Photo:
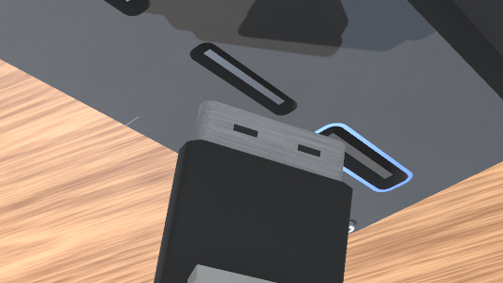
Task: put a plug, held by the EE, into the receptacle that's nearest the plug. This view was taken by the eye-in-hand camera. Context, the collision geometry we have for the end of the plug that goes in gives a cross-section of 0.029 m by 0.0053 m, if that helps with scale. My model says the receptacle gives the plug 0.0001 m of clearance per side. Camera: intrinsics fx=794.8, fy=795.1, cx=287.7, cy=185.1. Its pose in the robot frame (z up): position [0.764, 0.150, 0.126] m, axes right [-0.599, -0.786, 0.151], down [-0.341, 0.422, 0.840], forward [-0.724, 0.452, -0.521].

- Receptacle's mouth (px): x=246, y=81
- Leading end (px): x=274, y=125
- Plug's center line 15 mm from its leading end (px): x=263, y=200
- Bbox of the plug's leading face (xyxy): [200, 99, 345, 149]
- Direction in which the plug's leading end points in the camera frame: [0.13, -0.93, 0.36]
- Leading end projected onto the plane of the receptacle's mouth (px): x=265, y=71

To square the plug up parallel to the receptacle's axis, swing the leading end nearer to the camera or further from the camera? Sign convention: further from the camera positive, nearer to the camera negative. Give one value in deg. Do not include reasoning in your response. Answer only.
10

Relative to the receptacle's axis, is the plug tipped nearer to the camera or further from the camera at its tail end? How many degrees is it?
10 deg further

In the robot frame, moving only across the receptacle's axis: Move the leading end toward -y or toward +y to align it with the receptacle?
+y

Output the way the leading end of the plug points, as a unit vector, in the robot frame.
[-0.02, -0.33, -0.94]

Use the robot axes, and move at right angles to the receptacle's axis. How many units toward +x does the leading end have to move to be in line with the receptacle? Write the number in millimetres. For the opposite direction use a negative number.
0

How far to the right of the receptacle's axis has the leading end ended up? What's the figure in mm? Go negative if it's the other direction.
4

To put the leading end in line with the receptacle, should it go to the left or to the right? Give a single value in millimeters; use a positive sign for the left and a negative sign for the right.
4

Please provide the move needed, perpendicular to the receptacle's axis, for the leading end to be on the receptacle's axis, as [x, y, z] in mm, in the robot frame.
[0.4, 4.4, 0.0]

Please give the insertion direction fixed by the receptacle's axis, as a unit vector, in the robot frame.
[0.00, 0.00, -1.00]

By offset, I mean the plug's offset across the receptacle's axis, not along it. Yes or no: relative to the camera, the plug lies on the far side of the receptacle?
No

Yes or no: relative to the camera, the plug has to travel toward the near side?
No

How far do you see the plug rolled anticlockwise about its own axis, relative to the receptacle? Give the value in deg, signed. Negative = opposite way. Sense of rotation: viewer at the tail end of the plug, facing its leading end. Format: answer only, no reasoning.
27
